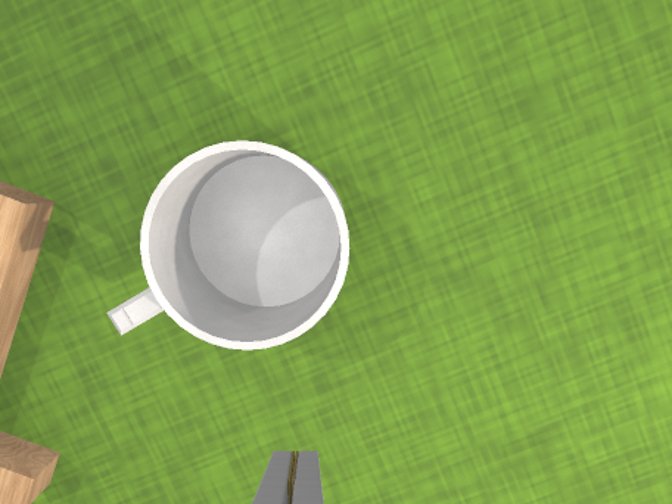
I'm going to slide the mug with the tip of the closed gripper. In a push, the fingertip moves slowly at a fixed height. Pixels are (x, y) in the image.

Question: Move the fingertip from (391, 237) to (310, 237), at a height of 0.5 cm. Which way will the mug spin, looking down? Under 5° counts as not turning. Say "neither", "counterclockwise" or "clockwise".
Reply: neither
